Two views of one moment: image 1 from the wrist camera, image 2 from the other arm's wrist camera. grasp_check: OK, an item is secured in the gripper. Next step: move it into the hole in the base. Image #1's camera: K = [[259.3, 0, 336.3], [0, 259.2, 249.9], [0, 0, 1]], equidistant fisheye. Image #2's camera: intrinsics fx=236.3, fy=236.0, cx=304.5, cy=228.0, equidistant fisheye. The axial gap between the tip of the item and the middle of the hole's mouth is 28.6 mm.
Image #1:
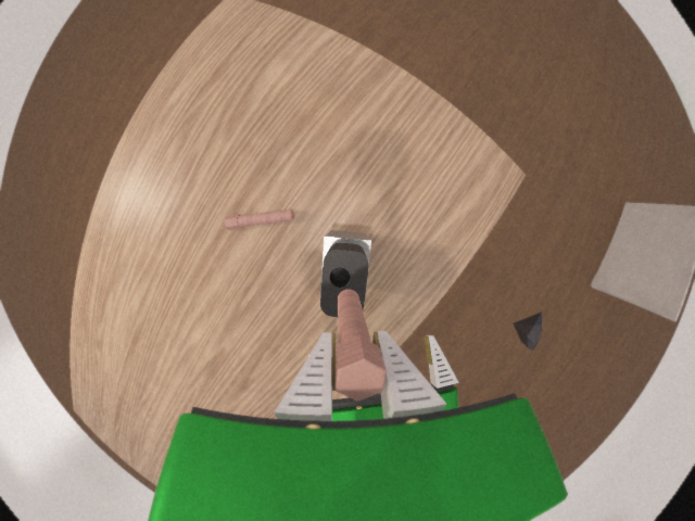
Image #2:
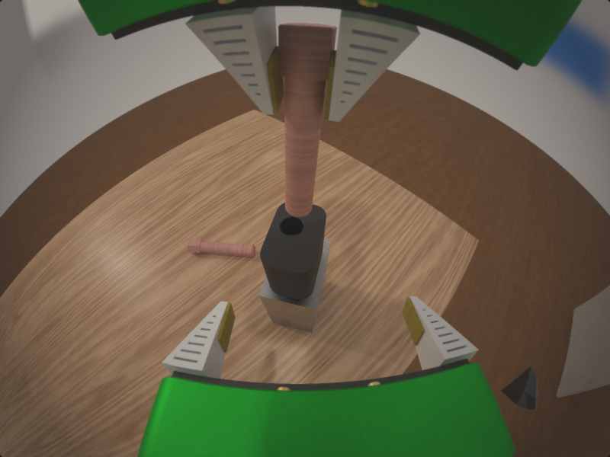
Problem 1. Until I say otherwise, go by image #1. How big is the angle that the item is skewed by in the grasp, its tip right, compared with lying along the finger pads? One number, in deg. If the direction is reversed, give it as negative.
0
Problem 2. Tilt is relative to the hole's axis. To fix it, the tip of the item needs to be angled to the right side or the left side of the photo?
It needs to be angled to the right side.
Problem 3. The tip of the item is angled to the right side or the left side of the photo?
It is angled to the left side.
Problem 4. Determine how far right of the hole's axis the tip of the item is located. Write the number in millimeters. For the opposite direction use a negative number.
8
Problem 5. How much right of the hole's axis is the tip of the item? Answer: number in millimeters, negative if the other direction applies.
8
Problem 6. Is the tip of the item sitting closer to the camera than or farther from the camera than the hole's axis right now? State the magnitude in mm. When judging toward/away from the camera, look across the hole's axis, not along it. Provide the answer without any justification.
farther, 8 mm
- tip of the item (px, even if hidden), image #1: (348, 298)
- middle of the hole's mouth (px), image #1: (339, 278)
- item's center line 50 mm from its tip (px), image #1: (352, 328)
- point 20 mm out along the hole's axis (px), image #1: (338, 284)
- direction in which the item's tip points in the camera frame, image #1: [-0.01, -0.15, 0.99]
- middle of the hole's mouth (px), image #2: (291, 225)
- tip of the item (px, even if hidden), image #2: (298, 208)
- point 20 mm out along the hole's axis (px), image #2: (290, 206)
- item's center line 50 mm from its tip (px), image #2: (302, 134)
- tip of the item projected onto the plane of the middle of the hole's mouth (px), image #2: (299, 236)
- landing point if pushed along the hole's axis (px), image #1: (348, 287)
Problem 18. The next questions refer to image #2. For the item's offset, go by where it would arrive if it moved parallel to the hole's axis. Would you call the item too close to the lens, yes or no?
Yes
